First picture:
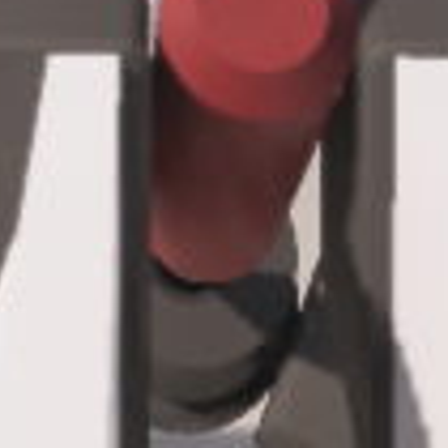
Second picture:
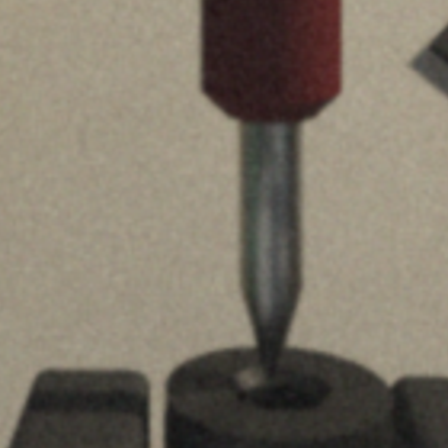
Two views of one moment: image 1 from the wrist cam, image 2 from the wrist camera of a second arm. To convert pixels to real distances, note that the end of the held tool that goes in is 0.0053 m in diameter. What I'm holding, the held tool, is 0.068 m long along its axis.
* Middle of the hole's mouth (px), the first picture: [192, 250]
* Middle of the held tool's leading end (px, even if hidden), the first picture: [191, 267]
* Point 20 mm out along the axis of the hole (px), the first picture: [202, 187]
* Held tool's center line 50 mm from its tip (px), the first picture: [236, 100]
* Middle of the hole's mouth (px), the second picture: [277, 388]
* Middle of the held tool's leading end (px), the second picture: [271, 380]
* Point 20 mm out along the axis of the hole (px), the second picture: [284, 142]
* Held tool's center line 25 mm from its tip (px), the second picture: [271, 73]
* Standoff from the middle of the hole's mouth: 0.2 mm
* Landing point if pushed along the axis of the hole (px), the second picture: [271, 381]
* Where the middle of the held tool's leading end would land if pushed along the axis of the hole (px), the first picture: [191, 267]
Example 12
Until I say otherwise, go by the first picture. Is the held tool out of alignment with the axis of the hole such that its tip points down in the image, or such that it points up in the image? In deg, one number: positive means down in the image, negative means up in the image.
-1
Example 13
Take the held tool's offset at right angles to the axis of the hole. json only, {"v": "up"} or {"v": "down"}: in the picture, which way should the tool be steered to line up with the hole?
{"v": "up"}
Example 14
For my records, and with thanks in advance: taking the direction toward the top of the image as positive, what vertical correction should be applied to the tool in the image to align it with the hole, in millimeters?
+1.4 mm
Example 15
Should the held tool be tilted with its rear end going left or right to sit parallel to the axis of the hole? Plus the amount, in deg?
Left, 1°
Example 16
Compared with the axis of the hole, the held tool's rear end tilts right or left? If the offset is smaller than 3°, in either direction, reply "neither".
neither
